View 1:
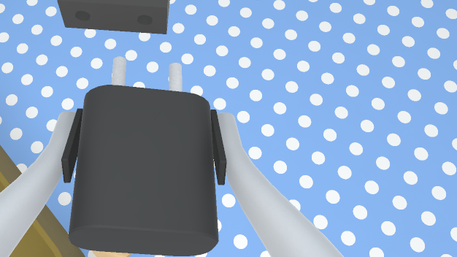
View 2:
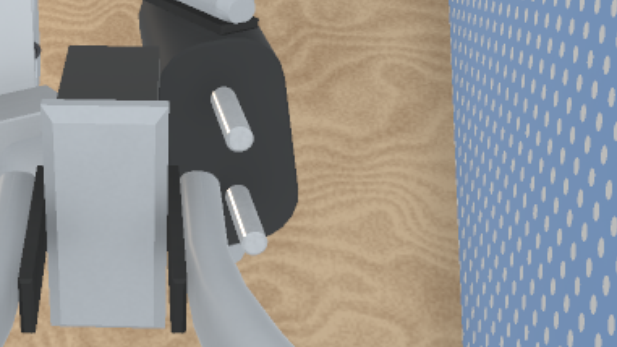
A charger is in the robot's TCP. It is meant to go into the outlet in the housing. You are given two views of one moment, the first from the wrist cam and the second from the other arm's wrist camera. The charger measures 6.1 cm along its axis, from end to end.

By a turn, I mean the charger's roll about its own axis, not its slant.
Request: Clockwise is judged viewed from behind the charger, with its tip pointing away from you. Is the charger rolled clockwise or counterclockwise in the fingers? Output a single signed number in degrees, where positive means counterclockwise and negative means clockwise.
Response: -9

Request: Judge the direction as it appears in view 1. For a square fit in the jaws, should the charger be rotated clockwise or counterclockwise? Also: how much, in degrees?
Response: 9° counterclockwise

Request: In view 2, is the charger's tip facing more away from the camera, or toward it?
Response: toward
